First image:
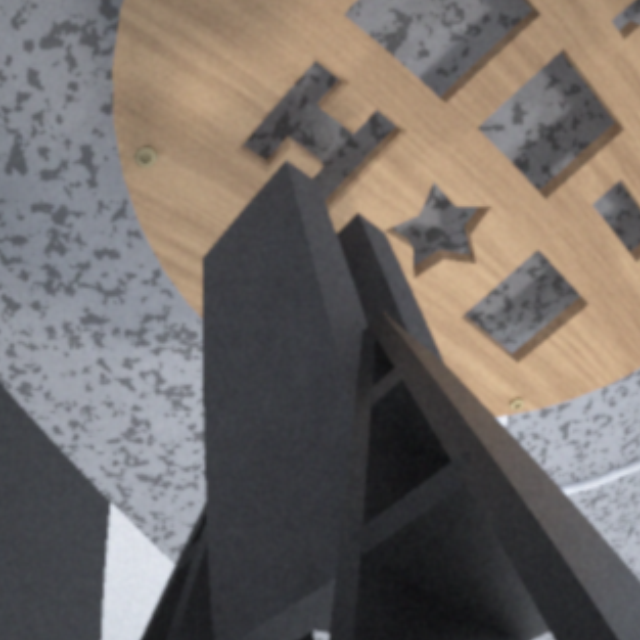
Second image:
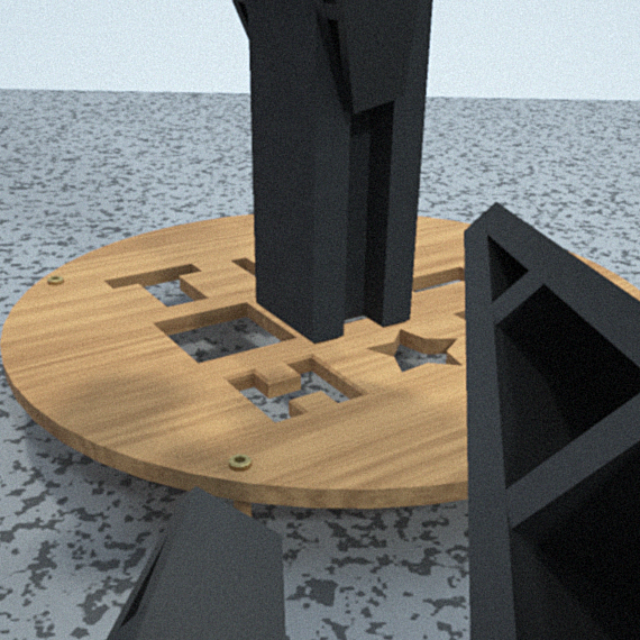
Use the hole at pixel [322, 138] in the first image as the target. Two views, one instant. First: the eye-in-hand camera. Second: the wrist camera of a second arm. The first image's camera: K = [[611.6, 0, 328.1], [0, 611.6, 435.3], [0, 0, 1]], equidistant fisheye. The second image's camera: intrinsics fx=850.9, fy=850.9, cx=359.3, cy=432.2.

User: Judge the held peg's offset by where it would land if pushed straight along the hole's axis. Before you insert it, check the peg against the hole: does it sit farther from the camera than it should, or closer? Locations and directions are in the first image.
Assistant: Farther
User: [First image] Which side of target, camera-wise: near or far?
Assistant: Far.
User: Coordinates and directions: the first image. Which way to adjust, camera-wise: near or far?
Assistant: Near.
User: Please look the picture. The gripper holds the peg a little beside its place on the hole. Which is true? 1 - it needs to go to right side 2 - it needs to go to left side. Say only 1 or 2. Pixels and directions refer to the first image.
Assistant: 1
